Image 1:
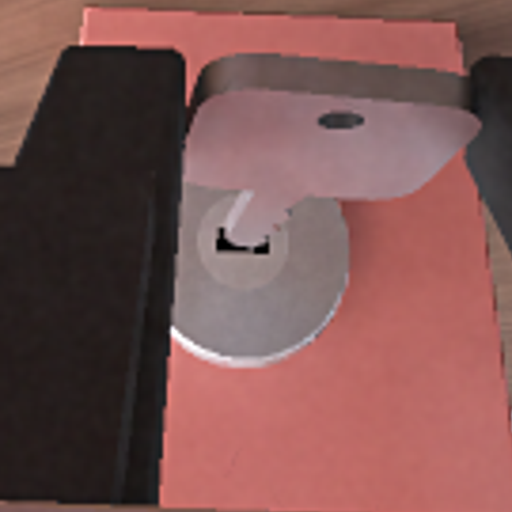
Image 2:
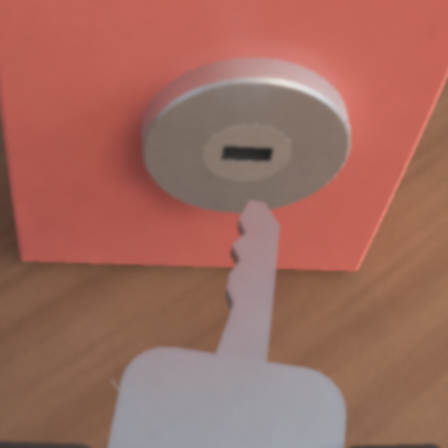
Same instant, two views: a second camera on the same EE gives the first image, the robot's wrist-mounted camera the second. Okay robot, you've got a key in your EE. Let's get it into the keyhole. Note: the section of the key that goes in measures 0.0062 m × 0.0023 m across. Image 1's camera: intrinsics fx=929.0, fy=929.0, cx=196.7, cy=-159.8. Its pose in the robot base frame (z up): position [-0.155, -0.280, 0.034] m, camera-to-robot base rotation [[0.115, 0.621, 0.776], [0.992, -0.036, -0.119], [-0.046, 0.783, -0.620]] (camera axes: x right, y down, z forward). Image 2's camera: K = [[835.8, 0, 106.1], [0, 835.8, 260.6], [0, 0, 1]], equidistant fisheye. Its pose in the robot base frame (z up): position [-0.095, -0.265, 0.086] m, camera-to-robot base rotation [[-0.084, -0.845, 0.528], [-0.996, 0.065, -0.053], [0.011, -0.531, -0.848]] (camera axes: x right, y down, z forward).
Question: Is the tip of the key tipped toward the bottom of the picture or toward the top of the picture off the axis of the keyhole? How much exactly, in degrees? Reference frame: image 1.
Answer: up, 0.1 degrees
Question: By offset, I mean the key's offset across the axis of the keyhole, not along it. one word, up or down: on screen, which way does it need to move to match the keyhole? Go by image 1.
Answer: up
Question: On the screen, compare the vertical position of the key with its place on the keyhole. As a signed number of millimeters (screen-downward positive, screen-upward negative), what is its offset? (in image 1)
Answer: +2.5 mm
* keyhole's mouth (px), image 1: (243, 240)
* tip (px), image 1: (245, 237)
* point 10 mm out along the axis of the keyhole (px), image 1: (245, 217)
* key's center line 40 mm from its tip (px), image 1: (333, 111)
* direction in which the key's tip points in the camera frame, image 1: [-0.15, 0.61, 0.78]
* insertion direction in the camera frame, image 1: [0.00, 0.62, 0.78]
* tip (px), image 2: (256, 206)
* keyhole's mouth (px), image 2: (247, 153)
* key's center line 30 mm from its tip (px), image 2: (229, 429)
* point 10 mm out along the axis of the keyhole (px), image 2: (252, 213)
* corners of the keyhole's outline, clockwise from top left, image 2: (223, 145), (274, 147), (270, 161), (220, 159)
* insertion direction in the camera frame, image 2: [0.03, -0.85, 0.53]
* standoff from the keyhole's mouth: 10.7 mm
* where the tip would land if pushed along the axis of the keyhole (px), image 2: (249, 141)
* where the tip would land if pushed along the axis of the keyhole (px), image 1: (242, 260)
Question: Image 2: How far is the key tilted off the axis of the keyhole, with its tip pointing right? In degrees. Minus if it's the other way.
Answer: 8.9
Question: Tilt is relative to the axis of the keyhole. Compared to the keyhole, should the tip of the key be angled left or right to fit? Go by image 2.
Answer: Left.
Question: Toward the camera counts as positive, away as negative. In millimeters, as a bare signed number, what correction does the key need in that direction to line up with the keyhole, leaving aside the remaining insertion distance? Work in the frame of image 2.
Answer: -2.5
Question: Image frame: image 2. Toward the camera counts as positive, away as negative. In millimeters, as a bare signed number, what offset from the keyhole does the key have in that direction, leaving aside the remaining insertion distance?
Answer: 2.5
